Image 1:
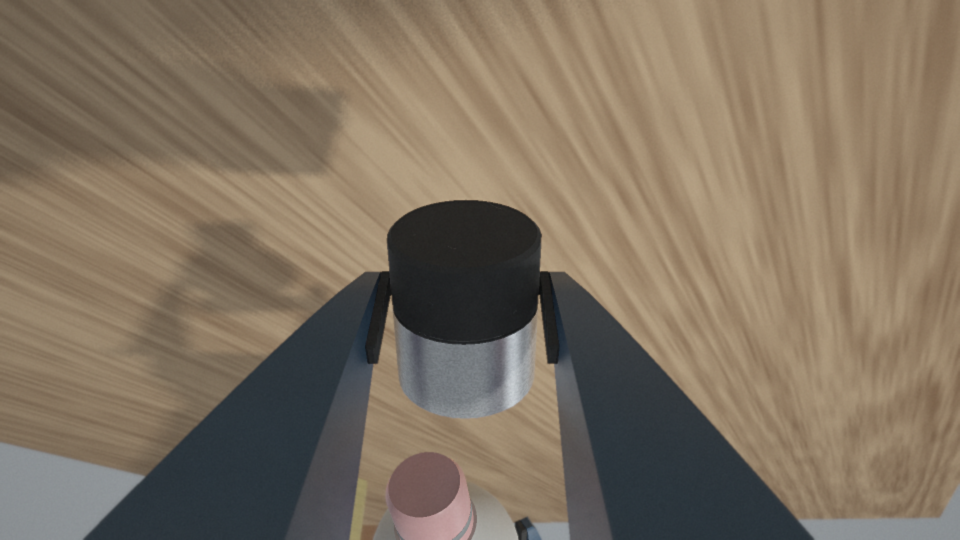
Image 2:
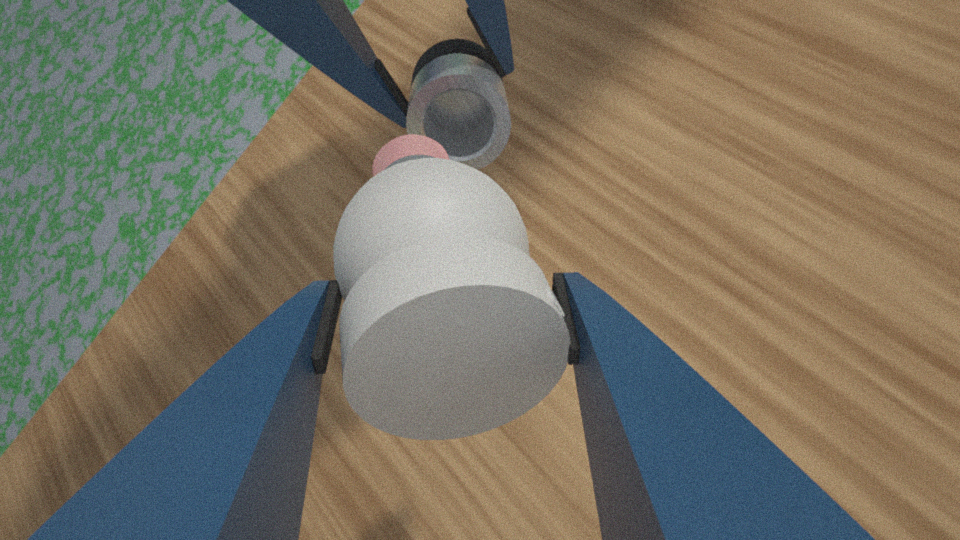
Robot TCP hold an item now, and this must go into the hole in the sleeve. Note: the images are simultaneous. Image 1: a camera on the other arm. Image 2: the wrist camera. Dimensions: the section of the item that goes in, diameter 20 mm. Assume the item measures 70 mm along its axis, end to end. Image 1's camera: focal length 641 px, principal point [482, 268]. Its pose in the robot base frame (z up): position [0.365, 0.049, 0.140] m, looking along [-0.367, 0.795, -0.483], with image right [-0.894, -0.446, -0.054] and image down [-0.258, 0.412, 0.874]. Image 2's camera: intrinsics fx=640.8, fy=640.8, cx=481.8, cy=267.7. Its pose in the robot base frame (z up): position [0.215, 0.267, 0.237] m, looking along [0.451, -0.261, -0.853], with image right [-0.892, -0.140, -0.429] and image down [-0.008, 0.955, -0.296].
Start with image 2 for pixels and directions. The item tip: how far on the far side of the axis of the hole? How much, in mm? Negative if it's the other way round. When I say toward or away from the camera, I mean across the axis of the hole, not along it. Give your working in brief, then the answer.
Image 2: leading end at [410, 164], hole at [458, 126]
Image 1: leading end at [424, 483], hole at [466, 370]
Let g be the gap along the axis, d the offset away from image 2's camera, and s the offset to the right in image 2
s ≈ -12.9 mm
In image 2 it looks 9.5 mm out along the axis: 0.39 g + 0.92 d + 0.08 s = 9.5
In image 1 it looks 27.0 mm out along the axis: 0.77 g - 0.55 d - 0.32 s = 27.0
Solving: g = 29.1 mm, d = -0.9 mm
So: -0.9

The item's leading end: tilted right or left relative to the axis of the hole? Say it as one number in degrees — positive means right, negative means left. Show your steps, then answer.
Leading end at [410, 164]
50 mm back along its center line: [441, 294]
If it were straight, that would be at [398, 279]
The difference has a component of 44.0 px right
At about 5.04 px/mm, that's 44.0 / 5.04 = 8.7 mm
Its tail end leans asin(8.7 / 50) = 10° that way, so its leading end points left
So: -10

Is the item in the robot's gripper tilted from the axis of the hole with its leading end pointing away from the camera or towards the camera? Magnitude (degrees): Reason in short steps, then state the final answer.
If it were straight, the item would be seen about 27° from end-on
It's seen about 32° from end-on
Its tail end leans 32 - 27 = 5° away from the camera, so its leading end points towards the camera
So: 5 degrees towards
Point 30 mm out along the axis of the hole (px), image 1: [468, 462]
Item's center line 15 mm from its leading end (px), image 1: [433, 514]
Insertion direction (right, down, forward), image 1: [0.00, -0.86, -0.51]
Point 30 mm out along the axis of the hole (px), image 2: [460, 171]
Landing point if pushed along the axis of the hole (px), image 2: [415, 121]
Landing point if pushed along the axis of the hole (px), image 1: [418, 392]
